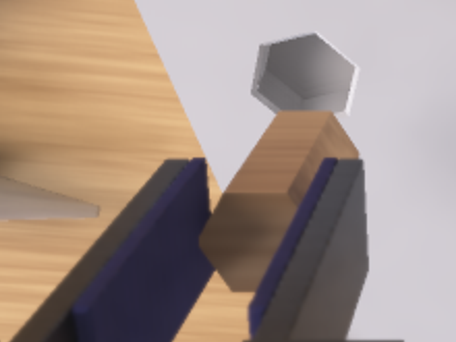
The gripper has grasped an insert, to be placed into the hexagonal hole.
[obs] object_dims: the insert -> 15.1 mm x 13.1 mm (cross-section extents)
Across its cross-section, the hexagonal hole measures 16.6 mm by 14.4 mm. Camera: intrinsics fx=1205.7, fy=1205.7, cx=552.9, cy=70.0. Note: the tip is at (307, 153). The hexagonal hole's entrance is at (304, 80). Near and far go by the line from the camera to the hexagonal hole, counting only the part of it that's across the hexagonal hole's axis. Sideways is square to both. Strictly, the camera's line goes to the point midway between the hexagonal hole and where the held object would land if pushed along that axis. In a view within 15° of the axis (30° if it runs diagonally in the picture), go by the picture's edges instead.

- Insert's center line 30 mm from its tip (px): (259, 241)
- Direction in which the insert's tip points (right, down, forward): [0.00, -0.29, 0.96]
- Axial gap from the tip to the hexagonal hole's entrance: 20 mm
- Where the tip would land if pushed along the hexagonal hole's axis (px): (328, 89)
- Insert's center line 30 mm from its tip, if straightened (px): (268, 281)
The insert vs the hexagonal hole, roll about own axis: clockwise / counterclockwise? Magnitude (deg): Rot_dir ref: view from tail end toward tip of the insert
Clockwise, 14°
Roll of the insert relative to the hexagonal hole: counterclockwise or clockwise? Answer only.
Clockwise
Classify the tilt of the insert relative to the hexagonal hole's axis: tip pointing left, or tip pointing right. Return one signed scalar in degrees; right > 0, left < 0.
+5
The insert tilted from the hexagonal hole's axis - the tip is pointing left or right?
Right
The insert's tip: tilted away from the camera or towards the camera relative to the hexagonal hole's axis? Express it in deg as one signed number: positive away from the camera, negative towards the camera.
+10
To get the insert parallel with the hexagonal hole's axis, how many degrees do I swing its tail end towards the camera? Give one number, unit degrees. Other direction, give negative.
-10
